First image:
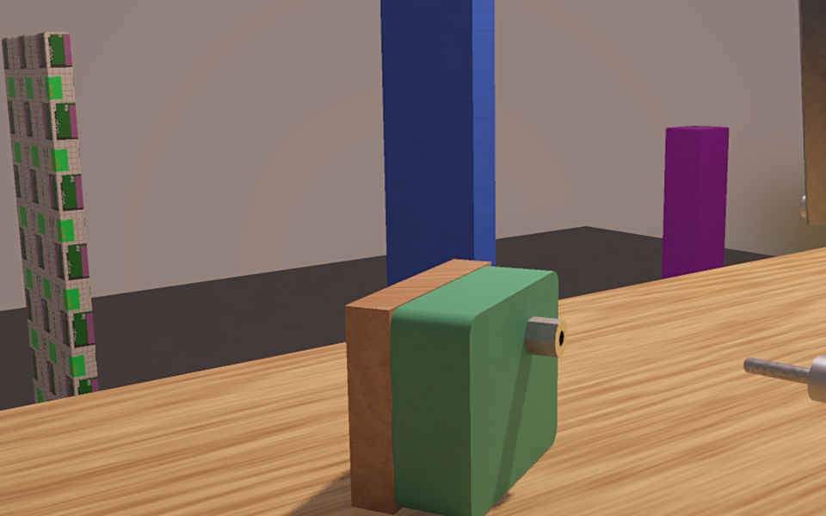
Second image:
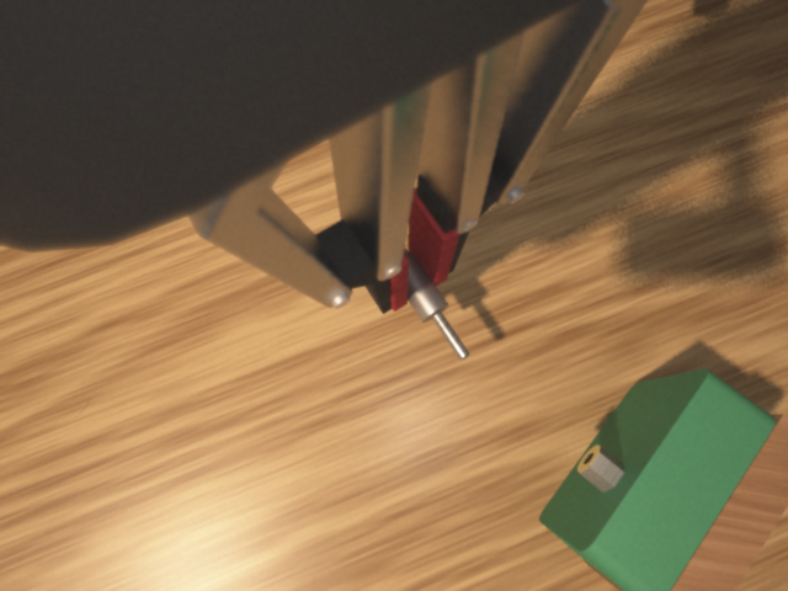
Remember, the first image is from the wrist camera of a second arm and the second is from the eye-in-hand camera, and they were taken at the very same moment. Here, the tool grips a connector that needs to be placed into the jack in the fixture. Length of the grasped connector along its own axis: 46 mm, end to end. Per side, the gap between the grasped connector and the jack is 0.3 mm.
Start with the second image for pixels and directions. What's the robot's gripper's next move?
Swing the connector's rear end 17° toward the bottom of the picture and 3° nearer to the camera, pivoting on its tip. Move the connector 1.6 mm nearer to the camera. Then push it straight in.
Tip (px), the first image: (745,364)
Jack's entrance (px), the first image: (561,338)
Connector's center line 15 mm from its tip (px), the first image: (804,375)
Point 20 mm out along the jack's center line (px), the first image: (634,346)
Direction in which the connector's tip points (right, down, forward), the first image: [-0.72, -0.11, 0.69]
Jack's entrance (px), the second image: (588,458)
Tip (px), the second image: (465,357)
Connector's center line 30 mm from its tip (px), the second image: (416,285)
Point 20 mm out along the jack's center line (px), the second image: (535,415)
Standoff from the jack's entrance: 48.5 mm
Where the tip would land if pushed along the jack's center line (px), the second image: (588,456)
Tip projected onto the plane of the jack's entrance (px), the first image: (560,344)
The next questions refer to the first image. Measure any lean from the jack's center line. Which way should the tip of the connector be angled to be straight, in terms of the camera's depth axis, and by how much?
Toward the camera, 17°
